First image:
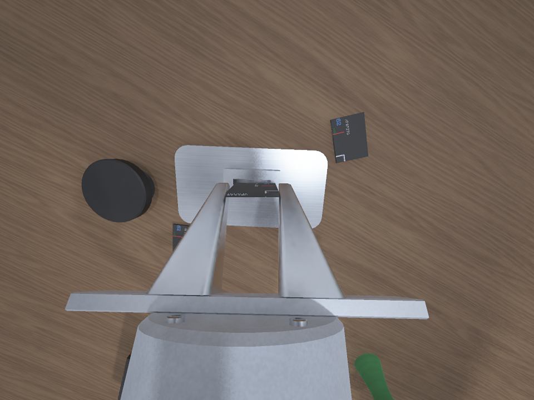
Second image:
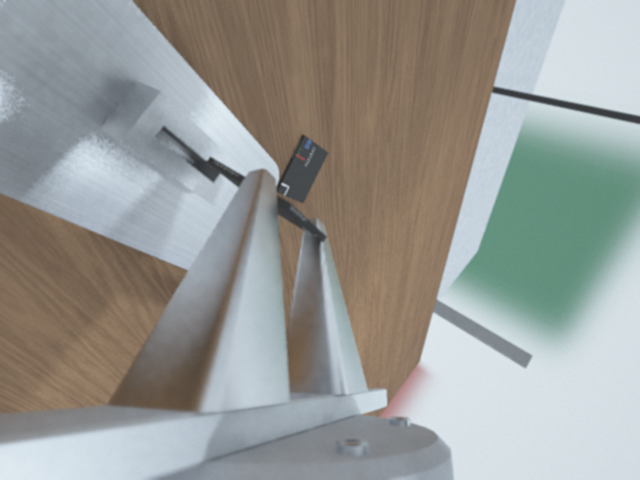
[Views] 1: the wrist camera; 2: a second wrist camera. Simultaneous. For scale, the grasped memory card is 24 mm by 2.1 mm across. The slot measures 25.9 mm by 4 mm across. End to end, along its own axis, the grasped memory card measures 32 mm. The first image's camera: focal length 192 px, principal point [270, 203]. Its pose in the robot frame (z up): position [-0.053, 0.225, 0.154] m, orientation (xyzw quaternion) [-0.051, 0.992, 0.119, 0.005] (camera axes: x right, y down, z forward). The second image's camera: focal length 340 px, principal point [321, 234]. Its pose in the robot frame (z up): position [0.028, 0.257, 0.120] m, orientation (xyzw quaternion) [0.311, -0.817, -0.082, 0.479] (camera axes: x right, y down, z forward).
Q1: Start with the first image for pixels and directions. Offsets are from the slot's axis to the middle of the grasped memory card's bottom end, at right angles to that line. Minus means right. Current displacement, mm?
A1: -4 mm
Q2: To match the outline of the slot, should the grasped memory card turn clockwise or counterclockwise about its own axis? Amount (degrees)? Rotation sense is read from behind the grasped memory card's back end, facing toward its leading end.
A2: 2 degrees clockwise
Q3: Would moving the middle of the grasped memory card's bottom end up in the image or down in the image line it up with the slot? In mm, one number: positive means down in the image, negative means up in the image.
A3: 1
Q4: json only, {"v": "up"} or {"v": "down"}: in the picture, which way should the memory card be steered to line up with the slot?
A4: {"v": "down"}
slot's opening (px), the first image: [251, 182]
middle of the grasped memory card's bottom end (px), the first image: [255, 184]
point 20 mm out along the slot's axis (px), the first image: [247, 187]
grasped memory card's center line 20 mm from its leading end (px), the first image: [253, 190]
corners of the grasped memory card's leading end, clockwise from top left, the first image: [235, 182], [275, 183], [275, 186], [235, 186]
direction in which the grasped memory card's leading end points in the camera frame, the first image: [-0.03, -0.24, 0.97]
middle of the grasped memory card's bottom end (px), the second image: [233, 179]
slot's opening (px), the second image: [191, 157]
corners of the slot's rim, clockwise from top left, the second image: [164, 126], [221, 173], [214, 182], [156, 137]
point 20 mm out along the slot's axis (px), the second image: [228, 178]
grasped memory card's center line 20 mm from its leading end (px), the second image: [277, 206]
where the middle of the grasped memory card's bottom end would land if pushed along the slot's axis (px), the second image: [203, 162]
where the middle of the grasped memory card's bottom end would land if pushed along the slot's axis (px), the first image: [257, 181]
